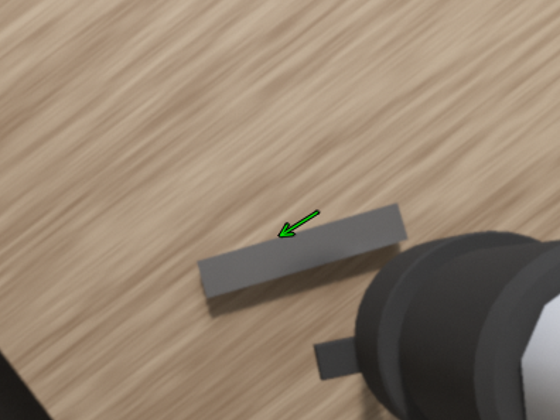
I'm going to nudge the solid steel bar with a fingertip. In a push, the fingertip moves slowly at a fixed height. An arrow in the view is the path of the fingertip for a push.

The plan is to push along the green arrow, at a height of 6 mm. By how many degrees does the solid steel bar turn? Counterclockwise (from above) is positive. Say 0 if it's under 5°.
0
